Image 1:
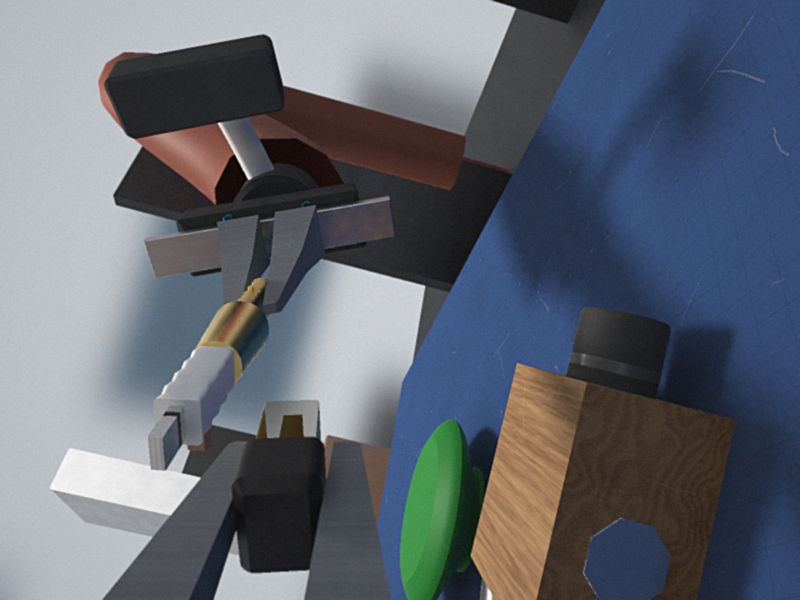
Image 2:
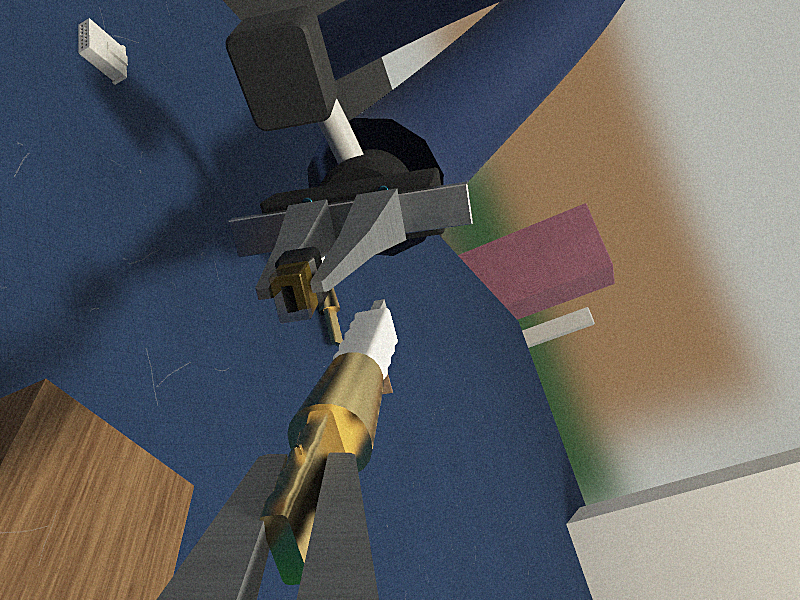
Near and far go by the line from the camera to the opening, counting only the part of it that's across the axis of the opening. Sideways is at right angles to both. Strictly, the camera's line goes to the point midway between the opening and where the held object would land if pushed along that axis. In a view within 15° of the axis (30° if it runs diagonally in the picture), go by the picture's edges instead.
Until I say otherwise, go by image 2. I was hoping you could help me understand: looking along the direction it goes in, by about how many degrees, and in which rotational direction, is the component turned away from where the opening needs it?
3° counterclockwise

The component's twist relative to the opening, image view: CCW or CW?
CCW

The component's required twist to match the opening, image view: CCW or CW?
CW

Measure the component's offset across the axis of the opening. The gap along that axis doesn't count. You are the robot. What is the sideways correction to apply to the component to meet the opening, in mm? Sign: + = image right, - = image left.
-25.7 mm

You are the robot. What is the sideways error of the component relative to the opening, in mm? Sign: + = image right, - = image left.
+25.7 mm

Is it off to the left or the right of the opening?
right

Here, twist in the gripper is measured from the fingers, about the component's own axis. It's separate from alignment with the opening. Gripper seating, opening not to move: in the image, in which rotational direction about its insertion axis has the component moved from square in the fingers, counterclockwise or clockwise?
Counterclockwise

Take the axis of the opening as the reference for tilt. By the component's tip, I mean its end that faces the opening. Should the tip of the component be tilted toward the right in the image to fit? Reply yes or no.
no

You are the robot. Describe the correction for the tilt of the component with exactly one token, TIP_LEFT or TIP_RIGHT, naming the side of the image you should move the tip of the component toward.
TIP_LEFT

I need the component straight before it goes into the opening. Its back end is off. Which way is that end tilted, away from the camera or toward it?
Away from the camera.

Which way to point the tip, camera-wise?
Away from the camera.
